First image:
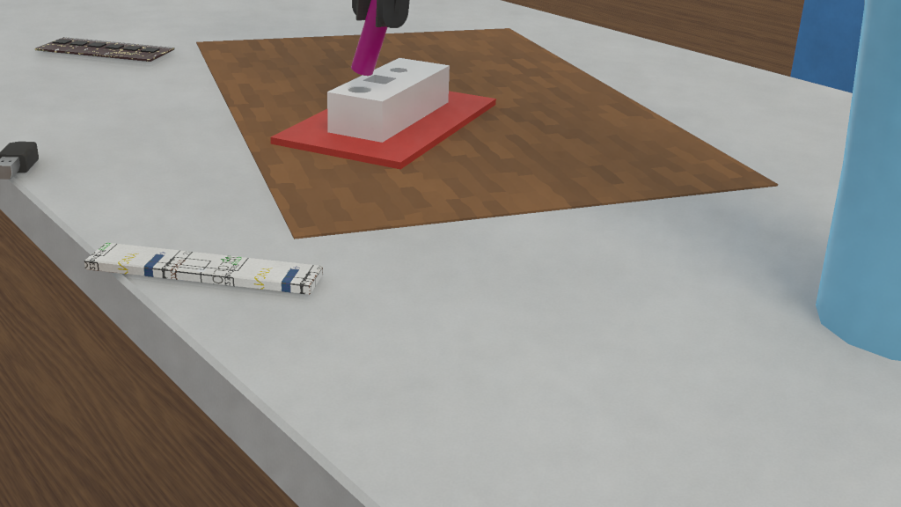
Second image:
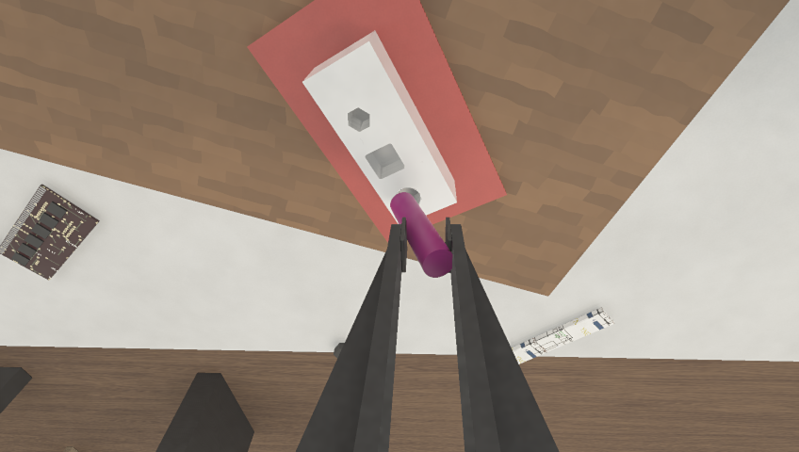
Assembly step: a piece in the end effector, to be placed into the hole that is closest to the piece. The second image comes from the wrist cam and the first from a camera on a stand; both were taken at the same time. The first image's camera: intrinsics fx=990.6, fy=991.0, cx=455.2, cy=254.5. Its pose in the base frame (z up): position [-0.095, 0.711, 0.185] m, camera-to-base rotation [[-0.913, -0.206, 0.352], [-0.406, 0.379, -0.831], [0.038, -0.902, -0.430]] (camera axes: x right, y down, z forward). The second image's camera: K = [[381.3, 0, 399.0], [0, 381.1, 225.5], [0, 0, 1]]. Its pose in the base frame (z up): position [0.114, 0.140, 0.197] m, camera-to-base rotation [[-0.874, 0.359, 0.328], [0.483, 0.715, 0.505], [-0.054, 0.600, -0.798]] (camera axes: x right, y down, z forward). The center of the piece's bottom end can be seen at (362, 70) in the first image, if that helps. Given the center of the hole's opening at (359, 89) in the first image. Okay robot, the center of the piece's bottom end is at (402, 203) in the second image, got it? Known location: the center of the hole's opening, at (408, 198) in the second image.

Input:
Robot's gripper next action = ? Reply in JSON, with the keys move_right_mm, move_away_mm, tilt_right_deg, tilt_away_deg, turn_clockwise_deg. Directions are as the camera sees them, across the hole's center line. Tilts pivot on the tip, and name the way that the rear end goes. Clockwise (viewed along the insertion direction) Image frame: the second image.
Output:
{"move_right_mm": 2.7, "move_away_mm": 3.2, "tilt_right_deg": -17, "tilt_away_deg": 9, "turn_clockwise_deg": 0}
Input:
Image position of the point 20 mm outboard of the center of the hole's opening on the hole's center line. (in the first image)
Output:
(359, 54)
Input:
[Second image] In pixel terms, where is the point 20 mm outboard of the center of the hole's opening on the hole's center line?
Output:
(406, 221)
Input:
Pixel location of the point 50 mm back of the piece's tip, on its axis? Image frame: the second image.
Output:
(434, 257)
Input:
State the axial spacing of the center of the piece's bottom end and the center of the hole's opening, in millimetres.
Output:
10.1 mm
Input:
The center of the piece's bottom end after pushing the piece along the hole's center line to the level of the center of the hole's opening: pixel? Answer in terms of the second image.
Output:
(403, 193)
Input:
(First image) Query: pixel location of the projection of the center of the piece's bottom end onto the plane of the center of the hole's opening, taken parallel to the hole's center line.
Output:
(362, 87)
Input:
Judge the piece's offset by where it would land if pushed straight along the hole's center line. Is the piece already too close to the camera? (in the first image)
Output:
No
